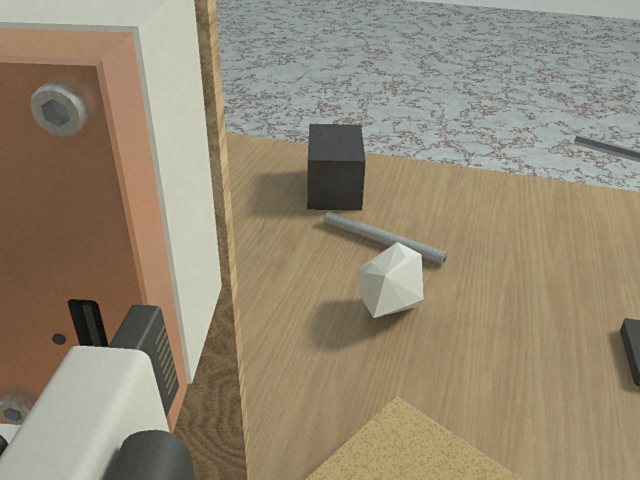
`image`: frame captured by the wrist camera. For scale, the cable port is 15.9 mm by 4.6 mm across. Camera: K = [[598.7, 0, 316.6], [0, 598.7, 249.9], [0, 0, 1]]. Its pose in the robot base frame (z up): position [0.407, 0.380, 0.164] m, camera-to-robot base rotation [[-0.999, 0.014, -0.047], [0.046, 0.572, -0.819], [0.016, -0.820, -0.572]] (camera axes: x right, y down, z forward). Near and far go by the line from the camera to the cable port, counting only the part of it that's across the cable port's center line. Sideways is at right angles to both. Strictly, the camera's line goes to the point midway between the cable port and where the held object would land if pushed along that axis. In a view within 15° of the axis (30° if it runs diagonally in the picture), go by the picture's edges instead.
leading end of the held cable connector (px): [157, 347]
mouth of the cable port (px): [92, 340]
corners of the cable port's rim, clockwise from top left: [66, 298], [97, 300], [116, 377], [88, 376]
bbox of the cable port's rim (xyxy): [66, 298, 116, 377]
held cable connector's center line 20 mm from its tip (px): [94, 477]
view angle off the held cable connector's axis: 49°
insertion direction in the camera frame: [0.06, -0.57, 0.82]
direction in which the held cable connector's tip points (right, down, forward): [0.12, -0.57, 0.81]
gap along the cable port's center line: 6.6 mm
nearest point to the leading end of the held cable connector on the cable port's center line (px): [75, 372]
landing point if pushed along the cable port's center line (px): [169, 314]
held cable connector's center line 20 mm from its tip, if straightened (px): [105, 477]
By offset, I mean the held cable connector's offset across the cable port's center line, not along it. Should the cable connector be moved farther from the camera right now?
Yes
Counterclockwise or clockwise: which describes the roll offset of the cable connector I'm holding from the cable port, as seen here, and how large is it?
Counterclockwise, 3°.
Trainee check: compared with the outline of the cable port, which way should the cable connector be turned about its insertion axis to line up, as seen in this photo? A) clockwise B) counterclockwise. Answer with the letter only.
A
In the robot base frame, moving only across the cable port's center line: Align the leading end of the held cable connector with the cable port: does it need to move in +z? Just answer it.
no
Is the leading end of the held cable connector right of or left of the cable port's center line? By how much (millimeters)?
right, 8.5 mm
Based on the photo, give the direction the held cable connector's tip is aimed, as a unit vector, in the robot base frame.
[-0.17, -0.99, 0.01]
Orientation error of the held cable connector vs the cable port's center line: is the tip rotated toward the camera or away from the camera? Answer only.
toward
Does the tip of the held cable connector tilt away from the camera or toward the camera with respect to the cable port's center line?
toward
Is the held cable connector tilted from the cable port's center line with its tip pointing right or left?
right
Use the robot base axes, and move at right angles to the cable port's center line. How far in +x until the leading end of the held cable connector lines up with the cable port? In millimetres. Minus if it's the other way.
12.4
